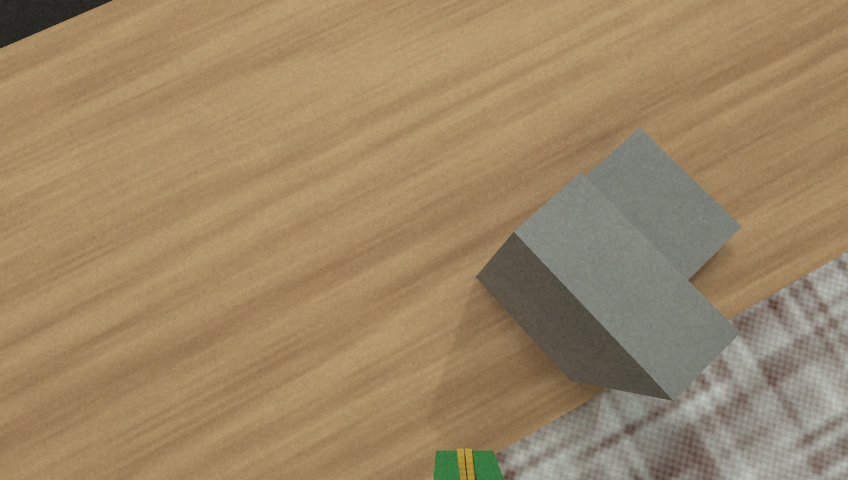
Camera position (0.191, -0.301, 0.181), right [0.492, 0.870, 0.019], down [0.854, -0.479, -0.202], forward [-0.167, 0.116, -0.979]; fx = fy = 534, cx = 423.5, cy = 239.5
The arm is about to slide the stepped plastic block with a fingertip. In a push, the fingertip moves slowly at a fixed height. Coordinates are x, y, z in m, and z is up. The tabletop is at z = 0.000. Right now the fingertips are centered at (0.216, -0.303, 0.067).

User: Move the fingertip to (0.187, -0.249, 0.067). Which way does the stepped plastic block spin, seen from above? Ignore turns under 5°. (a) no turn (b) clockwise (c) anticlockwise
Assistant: b

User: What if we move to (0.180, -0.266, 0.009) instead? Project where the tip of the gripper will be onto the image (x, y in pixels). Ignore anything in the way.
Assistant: (490, 266)

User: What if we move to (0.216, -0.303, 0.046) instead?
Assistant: (454, 446)
